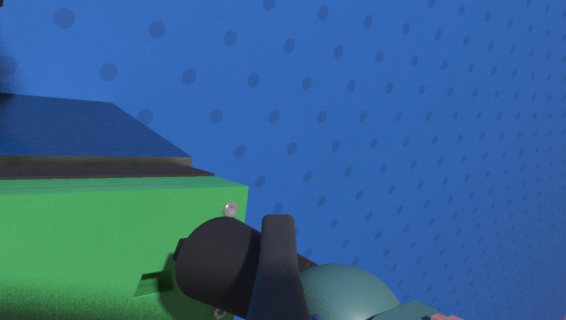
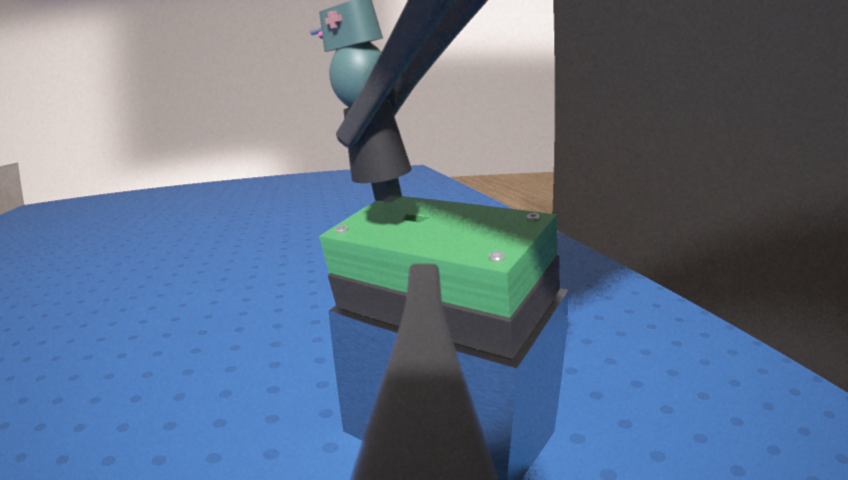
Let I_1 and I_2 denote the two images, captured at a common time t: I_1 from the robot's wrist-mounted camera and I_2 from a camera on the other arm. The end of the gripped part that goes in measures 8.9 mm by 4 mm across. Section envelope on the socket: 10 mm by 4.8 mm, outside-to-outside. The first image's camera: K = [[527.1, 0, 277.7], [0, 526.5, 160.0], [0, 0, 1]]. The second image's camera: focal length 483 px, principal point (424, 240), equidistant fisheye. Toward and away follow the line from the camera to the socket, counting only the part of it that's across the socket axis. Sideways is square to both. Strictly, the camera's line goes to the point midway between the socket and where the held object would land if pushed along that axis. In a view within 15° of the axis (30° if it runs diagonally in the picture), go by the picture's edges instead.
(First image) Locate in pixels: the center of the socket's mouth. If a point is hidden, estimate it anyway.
(156, 283)
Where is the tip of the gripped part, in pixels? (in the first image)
(190, 246)
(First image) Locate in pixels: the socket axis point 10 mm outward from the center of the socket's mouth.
(181, 299)
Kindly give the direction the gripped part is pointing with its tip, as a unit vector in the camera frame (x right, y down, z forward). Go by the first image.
[-0.73, -0.19, 0.65]
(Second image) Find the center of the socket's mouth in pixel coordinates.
(414, 217)
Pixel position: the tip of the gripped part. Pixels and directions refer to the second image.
(387, 199)
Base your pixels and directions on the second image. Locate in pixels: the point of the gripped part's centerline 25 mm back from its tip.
(368, 117)
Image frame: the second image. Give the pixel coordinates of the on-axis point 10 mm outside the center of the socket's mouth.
(409, 189)
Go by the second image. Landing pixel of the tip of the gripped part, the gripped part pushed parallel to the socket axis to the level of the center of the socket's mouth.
(393, 233)
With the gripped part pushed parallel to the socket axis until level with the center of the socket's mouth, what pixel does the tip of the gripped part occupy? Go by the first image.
(160, 231)
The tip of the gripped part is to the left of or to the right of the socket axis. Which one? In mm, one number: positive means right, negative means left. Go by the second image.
-7.5
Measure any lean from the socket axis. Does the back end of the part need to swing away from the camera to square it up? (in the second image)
No
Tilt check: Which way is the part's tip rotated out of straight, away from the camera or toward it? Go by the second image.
The tip is rotated 4° toward the camera.
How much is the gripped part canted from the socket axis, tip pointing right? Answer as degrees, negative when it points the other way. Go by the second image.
+2
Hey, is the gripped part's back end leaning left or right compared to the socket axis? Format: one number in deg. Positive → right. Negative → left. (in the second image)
-2
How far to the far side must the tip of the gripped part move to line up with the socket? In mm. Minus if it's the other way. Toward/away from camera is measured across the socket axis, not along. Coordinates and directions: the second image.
+9.2
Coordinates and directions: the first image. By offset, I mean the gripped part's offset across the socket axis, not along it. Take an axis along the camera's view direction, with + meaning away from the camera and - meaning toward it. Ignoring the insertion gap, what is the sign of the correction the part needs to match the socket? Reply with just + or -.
+
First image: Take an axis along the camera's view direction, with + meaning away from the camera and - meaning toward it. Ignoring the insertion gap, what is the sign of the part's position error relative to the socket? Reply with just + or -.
-
